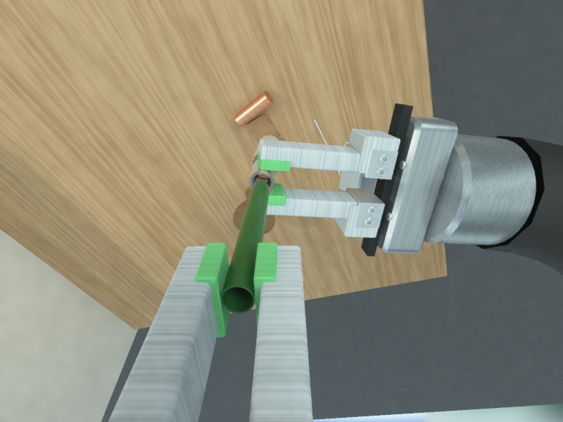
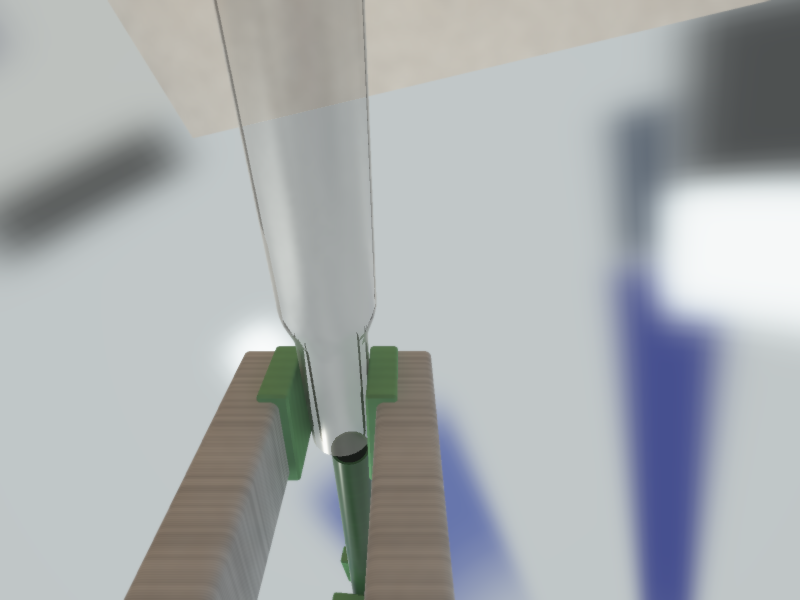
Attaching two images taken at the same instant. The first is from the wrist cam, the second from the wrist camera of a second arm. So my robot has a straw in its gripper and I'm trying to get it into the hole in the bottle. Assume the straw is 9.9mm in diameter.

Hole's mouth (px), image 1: (261, 183)
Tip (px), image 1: (260, 189)
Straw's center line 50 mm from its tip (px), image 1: (252, 229)
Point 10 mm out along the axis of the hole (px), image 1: (260, 189)
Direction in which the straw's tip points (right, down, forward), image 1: [0.01, -0.39, 0.92]
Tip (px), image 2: (350, 447)
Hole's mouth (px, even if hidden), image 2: (342, 430)
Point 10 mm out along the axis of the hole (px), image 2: (345, 454)
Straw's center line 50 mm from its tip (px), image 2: (360, 540)
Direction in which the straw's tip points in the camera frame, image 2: [0.00, -0.79, -0.61]
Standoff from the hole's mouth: 6.8 mm
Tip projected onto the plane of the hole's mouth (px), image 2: (348, 431)
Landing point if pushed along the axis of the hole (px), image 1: (261, 185)
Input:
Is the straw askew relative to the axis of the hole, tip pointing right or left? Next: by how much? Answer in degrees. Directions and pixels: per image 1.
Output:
0°
